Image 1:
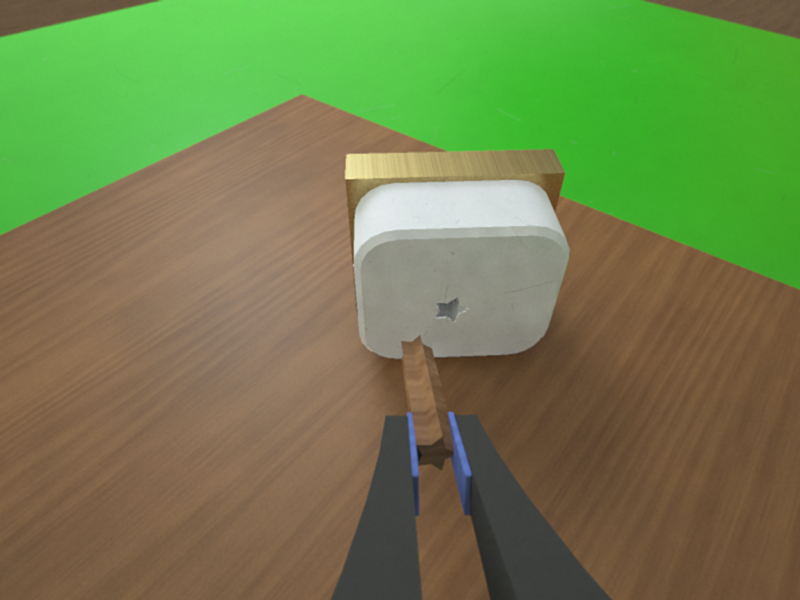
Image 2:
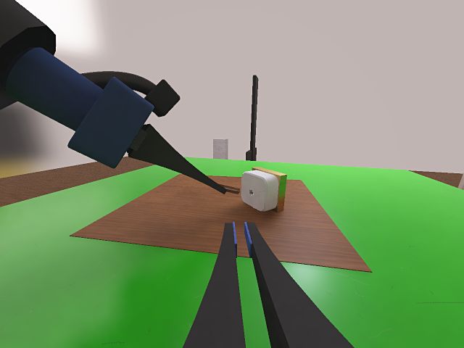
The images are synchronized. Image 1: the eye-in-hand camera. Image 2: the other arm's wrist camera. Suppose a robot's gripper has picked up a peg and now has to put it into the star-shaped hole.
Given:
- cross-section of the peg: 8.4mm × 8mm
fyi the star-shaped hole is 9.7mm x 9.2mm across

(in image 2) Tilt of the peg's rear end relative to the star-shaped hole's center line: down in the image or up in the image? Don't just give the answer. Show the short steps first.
Tip at [238, 191]
20 mm back along its center line: [227, 188]
If it were straight, that would be at [226, 193]
The difference has a component of 4.5 px up in the image
At about 0.72 px/mm, that's 4.5 / 0.72 = 6.2 mm
Its rear end leans asin(6.2 / 20) = 18° that way, so its tip points down in the image
Answer: Up
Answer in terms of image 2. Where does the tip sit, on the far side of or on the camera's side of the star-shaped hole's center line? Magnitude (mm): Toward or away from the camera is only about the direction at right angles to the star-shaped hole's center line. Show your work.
Image 2: tip at [238, 191], star-shaped hole at [251, 192]
Image 1: tip at [415, 349], star-shaped hole at [450, 310]
Let g be the gap along the axis, d the offset away from image 2's camera, and s the offset downward in image 2
s ≈ -5.5 mm
In image 2 it looks 17.1 mm out along the axis: 0.8 g + 0.6 d + 0.01 s = 17.1
In image 1 it looks -10.4 mm across the axis (right is positive): -0.97 d + 0.24 s = -10.4
Solving: g = 14.4 mm, d = 9.4 mm
Answer: 9.4 mm to the far side
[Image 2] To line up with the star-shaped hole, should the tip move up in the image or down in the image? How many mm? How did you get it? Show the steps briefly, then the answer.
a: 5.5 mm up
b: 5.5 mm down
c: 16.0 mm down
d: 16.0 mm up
Tip at [238, 191], star-shaped hole at [251, 192]
Gap along the axis ≈ 14.3 mm
Pushed straight in, it lands at [246, 189]
Its miss has a component of 3.8 px up in the image
Scale that way ≈ 0.69 px/mm
Offset = 3.8 / 0.69 = 5.5 mm
Answer: b
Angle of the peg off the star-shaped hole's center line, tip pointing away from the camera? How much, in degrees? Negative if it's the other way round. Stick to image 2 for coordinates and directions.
10
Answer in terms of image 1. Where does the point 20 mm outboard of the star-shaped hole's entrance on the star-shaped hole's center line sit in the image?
[459, 368]
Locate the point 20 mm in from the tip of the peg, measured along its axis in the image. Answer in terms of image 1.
[423, 394]
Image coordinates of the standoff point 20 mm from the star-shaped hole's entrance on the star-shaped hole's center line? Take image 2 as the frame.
[239, 195]
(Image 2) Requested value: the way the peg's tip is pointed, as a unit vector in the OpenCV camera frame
[0.78, 0.20, 0.59]
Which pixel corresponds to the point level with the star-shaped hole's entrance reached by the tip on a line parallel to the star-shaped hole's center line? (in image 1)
[411, 308]
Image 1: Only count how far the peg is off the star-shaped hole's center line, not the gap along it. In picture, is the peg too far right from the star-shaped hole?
No
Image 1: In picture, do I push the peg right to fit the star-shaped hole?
Yes
